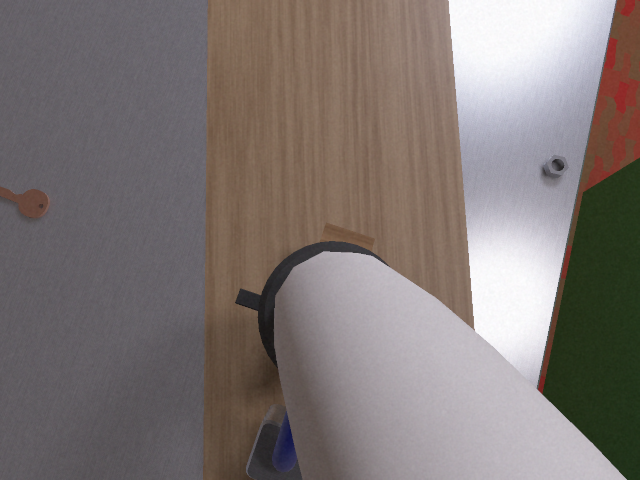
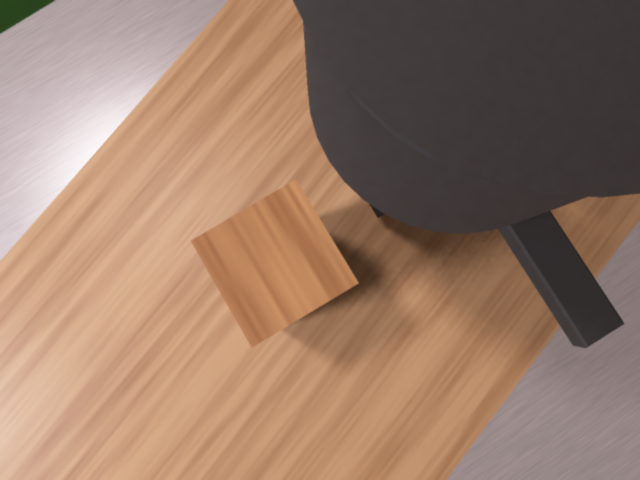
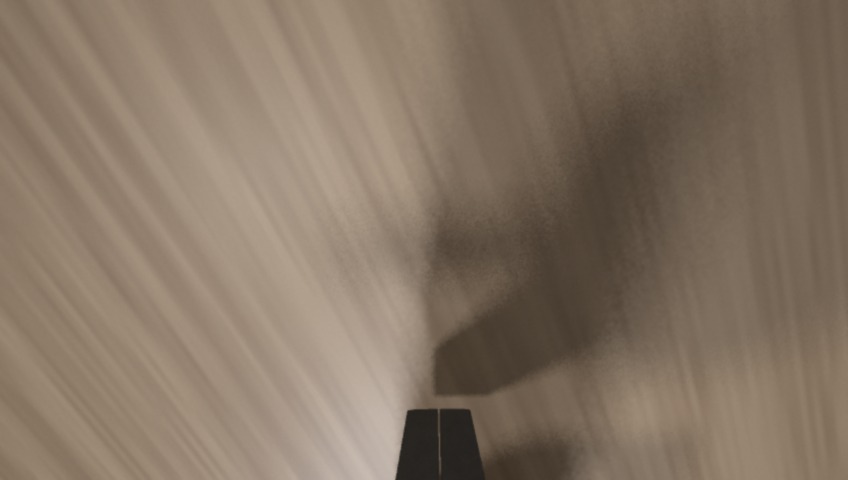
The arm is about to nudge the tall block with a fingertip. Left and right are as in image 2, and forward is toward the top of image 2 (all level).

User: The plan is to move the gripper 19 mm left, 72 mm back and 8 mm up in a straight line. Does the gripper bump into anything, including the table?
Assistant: Yes.
